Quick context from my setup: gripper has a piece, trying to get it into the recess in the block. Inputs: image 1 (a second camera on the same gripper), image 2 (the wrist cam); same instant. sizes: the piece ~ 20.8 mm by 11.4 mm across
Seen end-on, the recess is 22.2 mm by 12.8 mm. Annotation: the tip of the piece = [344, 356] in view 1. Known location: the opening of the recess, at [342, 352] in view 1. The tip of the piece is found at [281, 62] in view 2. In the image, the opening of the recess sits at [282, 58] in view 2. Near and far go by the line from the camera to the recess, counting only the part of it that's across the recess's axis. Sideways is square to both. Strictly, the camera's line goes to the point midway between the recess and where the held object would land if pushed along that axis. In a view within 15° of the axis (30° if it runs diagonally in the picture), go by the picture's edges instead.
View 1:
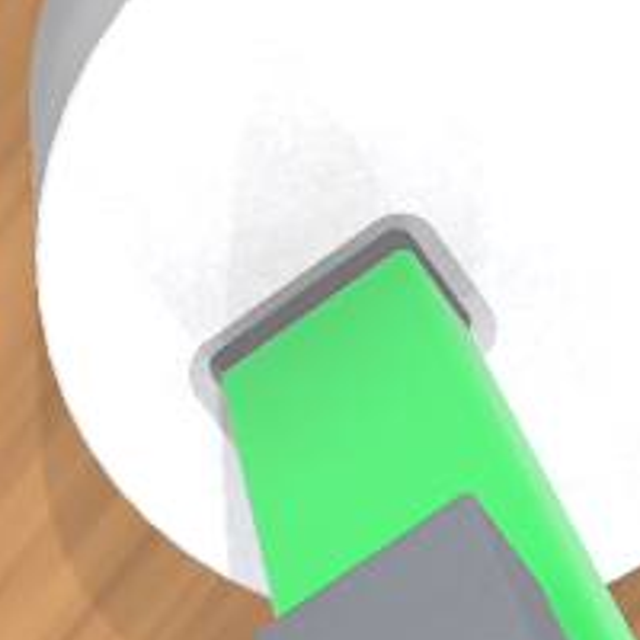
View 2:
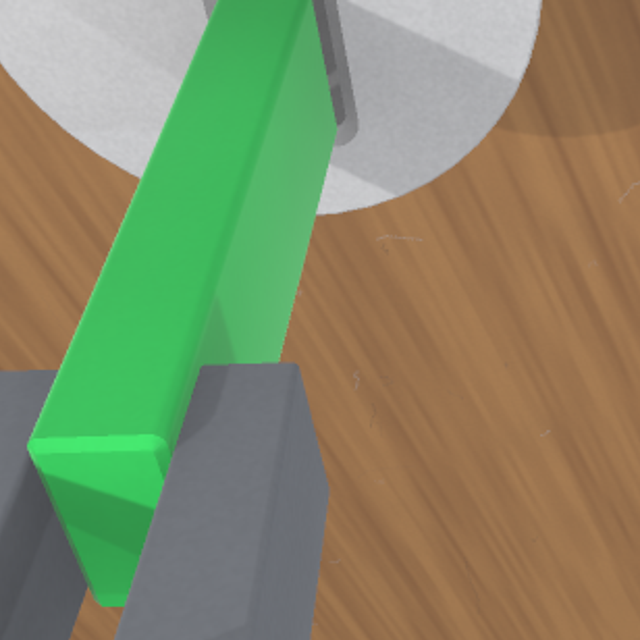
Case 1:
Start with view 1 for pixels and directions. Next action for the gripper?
It's lined up and straight, so push it straight in.
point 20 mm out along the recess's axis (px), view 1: [371, 428]
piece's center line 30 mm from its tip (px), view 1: [390, 478]
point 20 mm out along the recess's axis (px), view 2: [256, 136]
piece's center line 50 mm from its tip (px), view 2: [207, 287]
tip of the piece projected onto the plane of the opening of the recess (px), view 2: [282, 58]
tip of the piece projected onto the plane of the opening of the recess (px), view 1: [342, 353]
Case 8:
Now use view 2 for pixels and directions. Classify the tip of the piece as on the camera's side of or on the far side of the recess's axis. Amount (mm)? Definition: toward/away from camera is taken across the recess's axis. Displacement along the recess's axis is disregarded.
0.0 mm
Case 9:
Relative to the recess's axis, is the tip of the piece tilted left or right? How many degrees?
0°
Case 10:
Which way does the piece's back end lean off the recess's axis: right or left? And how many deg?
0°
